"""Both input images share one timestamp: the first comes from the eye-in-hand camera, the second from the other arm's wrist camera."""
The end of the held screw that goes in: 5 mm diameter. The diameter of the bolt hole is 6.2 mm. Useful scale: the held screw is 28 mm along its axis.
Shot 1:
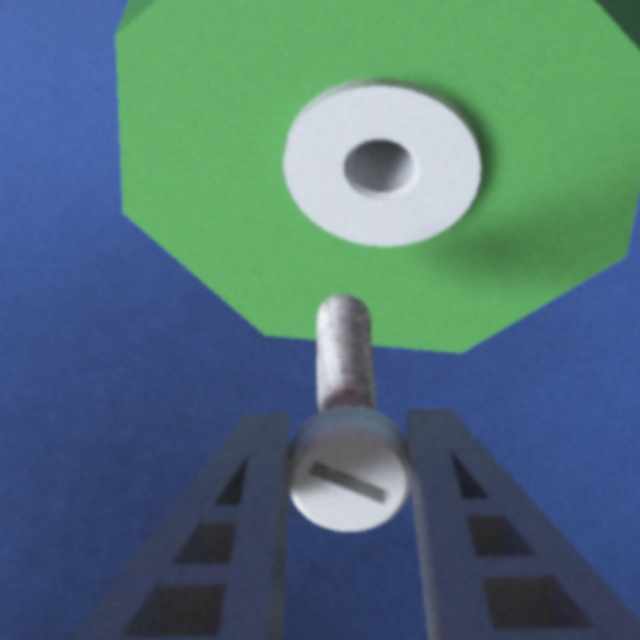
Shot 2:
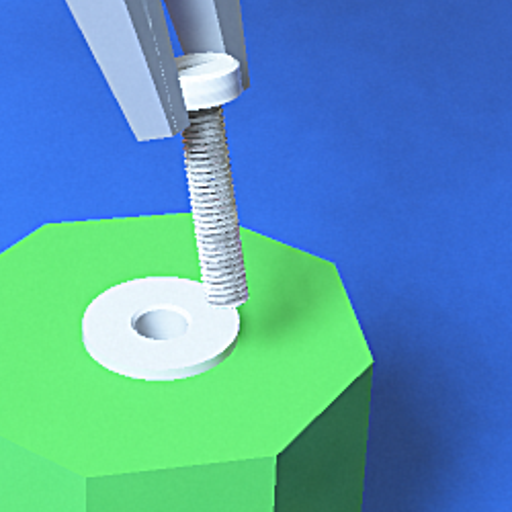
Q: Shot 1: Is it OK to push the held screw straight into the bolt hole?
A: No. Tilt the held screw's tail end 4° left and 14° away from the camera, pivoting on its tip. Move the held screw 2.1 mm right and 10.8 mm toward the camera. Then push it straight in.
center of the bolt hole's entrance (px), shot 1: (381, 169)
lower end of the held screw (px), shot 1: (344, 316)
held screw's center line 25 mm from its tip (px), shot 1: (349, 464)
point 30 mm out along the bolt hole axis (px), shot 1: (361, 394)
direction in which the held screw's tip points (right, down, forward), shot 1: [0.03, -0.40, 0.92]
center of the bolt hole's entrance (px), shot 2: (161, 321)
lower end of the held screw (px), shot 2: (227, 300)
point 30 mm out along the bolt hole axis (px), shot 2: (163, 97)
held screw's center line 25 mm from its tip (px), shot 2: (197, 87)
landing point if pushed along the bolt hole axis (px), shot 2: (225, 364)
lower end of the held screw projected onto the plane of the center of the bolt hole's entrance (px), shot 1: (350, 256)
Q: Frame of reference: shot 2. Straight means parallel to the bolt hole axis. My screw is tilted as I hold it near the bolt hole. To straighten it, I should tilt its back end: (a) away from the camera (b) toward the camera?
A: b
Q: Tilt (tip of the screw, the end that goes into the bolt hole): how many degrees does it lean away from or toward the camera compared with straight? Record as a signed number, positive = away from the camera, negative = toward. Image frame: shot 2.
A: -11°
